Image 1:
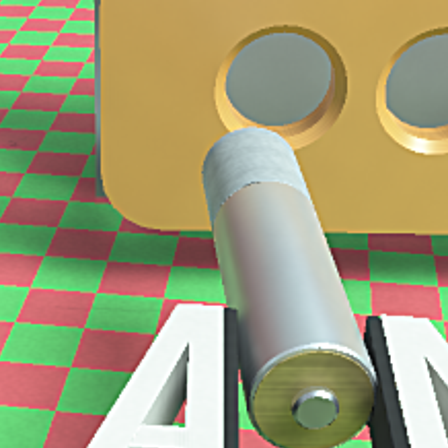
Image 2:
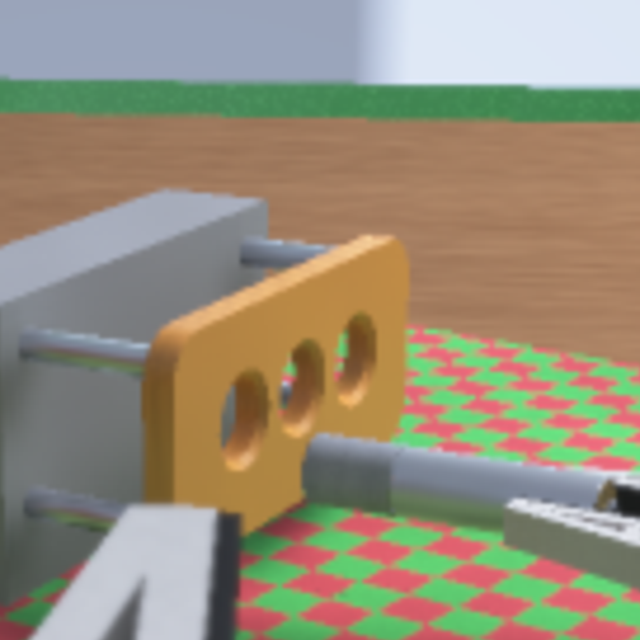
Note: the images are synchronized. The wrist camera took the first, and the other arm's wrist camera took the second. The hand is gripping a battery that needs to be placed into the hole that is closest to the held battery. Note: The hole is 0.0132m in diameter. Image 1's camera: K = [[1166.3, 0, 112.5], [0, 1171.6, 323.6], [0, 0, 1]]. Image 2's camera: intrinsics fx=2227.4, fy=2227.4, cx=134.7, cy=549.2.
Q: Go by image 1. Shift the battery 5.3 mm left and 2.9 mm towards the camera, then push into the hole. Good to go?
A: No. That move goes the wrong way. Tilt the battery's rear end 3° left, pivoting on its leading end. Shift the battery 5.3 mm right and 2.9 mm towards the camera. Then push it straight in.
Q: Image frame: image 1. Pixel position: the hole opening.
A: (280, 90)
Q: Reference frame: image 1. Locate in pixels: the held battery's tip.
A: (248, 170)
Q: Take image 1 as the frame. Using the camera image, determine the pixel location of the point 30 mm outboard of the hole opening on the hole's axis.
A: (308, 200)
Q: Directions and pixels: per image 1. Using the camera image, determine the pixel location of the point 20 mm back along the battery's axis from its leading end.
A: (272, 256)
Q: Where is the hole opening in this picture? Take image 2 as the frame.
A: (245, 419)
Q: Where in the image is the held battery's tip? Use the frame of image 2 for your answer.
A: (313, 468)
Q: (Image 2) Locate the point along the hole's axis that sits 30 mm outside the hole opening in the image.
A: (427, 449)
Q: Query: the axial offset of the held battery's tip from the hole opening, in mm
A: 13.9
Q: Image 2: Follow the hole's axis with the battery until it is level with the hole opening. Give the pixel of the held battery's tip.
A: (231, 453)
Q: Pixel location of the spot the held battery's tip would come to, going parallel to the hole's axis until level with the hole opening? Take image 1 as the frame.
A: (241, 122)
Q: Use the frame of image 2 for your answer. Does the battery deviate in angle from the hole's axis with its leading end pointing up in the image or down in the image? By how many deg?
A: 1° down
